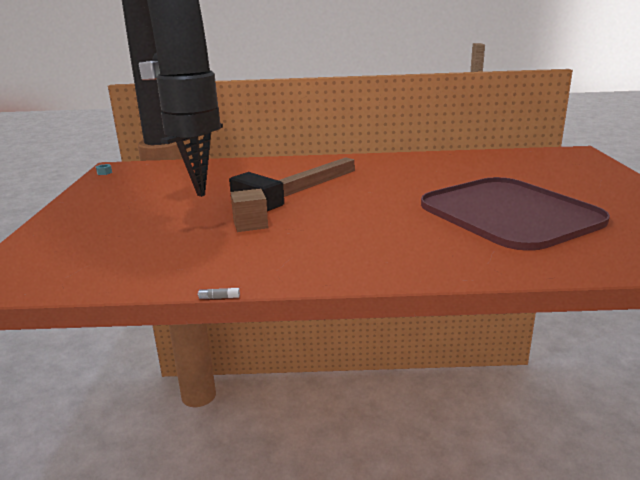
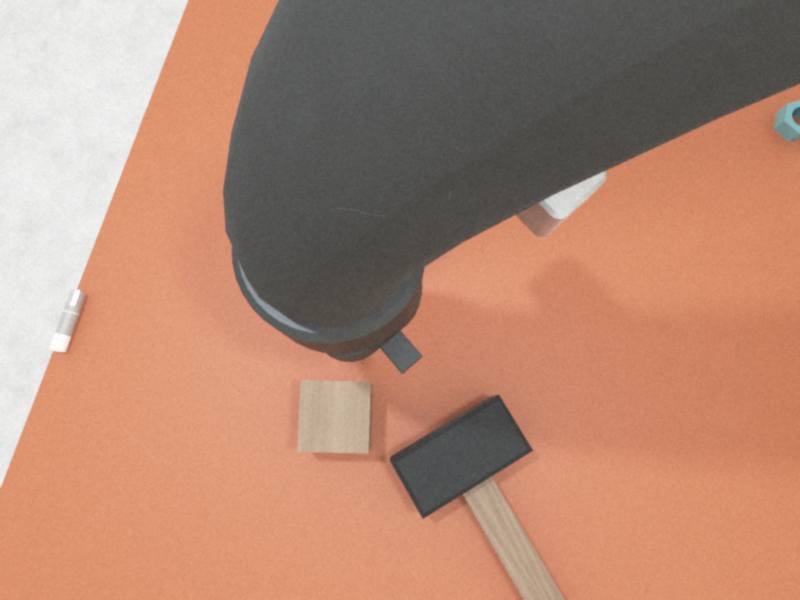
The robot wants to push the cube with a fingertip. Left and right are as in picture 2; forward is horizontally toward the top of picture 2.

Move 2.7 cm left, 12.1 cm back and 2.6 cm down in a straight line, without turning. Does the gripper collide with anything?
Yes
